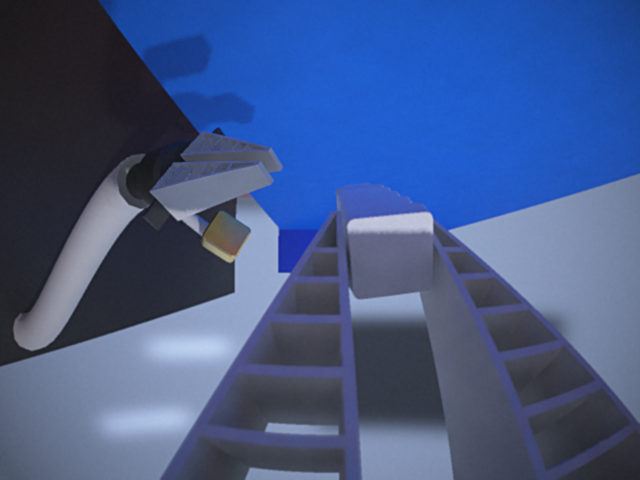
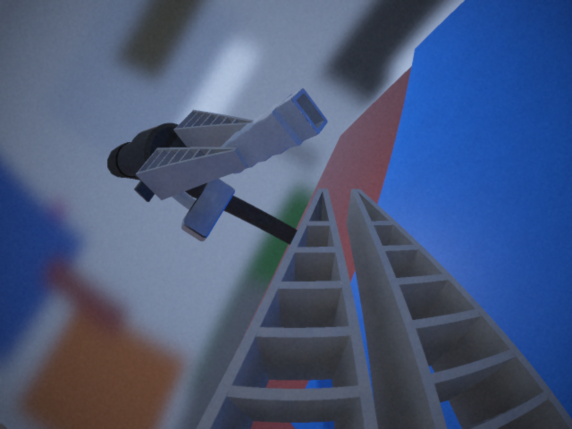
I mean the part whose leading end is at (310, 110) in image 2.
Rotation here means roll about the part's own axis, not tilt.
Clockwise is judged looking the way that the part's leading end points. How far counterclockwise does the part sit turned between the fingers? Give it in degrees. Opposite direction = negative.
6
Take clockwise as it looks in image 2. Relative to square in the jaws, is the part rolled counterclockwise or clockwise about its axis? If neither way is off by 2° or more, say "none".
clockwise
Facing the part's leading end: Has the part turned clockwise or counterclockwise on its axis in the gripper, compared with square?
clockwise
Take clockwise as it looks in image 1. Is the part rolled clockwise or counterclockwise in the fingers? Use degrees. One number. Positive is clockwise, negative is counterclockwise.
-6
